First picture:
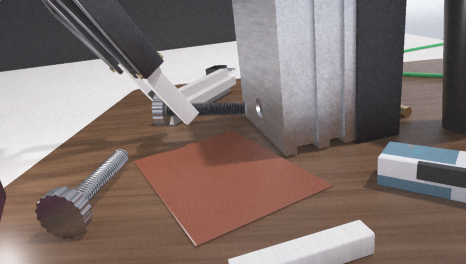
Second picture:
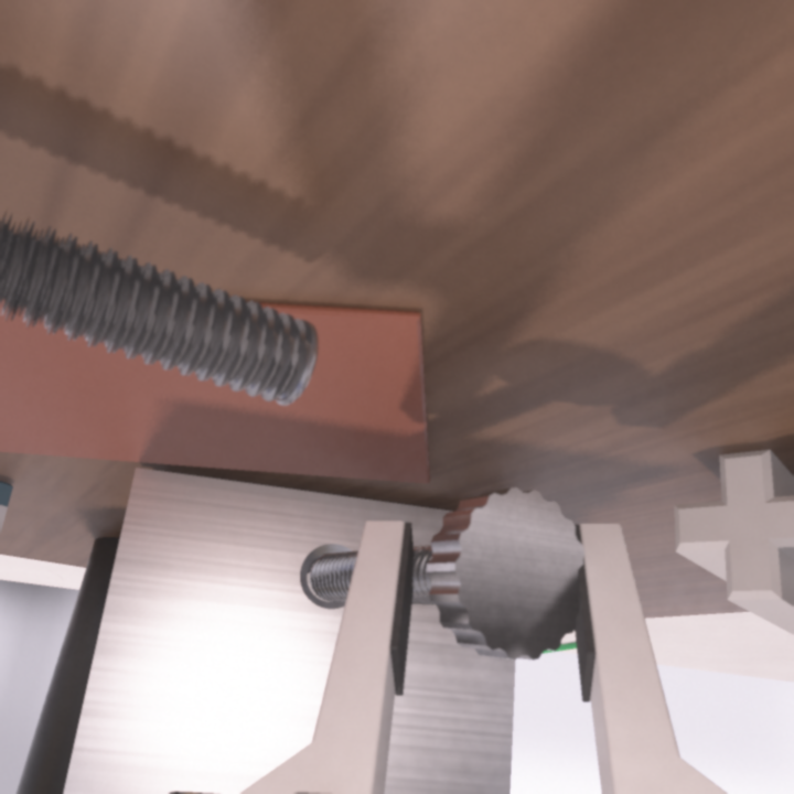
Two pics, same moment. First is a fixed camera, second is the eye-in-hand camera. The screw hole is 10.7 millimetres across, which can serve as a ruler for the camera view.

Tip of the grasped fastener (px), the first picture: x=246, y=108
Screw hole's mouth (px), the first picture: x=259, y=107
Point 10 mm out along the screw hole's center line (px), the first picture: x=245, y=110
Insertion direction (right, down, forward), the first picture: [0.96, -0.20, 0.20]
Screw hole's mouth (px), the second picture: x=332, y=576
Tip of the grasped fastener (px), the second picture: x=330, y=577
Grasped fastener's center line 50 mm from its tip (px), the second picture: x=469, y=573
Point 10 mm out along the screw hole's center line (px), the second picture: x=337, y=569
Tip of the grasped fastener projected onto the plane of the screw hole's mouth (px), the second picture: x=325, y=583
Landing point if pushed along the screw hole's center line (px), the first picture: x=259, y=106
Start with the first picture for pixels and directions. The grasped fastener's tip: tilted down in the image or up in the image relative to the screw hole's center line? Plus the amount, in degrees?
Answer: Down, 10°
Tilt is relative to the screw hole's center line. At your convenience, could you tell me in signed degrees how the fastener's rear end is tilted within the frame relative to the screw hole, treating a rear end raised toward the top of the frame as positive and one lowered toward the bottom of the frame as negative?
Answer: +10°
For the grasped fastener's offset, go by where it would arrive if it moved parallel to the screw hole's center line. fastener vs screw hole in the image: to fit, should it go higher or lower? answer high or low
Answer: low
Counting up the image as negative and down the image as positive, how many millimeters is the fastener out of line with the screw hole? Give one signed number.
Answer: -1.2 mm
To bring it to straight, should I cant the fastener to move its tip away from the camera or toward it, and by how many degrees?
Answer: Tip away from the camera, 18°
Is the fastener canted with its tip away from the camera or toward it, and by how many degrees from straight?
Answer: Tip toward the camera, 18°
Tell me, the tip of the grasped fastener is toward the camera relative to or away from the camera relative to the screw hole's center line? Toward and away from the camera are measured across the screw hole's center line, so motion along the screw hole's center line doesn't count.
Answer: Toward
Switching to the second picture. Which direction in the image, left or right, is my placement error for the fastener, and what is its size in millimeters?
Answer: Left, 1.4 mm
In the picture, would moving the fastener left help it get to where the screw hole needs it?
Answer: No
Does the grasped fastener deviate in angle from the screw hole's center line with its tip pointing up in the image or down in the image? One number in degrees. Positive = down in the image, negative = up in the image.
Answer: -6
